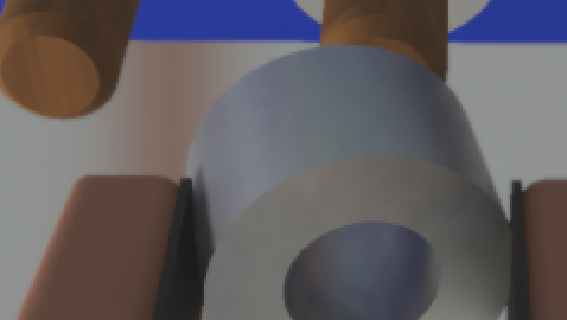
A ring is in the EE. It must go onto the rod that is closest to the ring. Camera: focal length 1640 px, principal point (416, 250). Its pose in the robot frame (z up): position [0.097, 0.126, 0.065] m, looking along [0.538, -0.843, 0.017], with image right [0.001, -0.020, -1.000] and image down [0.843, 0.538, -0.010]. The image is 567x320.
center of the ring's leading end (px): (331, 166)
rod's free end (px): (381, 79)
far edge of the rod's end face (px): (378, 118)
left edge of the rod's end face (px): (333, 75)
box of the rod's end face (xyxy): [333, 38, 430, 118]
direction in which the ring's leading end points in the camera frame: [-0.20, -0.62, 0.76]
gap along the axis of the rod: 11.7 mm
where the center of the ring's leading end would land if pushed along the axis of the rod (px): (339, 82)
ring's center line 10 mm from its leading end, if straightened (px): (323, 248)
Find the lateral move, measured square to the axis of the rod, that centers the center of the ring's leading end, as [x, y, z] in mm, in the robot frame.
[-0.4, 0.1, -3.6]
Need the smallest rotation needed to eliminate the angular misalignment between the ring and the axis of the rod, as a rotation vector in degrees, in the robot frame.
[12, -2, -2]
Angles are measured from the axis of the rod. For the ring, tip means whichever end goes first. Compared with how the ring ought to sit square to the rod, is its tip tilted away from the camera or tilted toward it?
Away from the camera
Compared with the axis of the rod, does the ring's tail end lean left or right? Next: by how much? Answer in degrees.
12° right
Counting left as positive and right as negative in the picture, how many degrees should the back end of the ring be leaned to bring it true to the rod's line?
12°
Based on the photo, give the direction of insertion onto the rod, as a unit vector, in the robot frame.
[-0.15, -0.99, 0.00]
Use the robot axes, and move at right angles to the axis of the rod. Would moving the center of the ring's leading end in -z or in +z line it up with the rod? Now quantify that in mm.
3.6 mm -z
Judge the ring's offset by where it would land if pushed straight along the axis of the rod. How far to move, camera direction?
0.7 mm toward the camera.
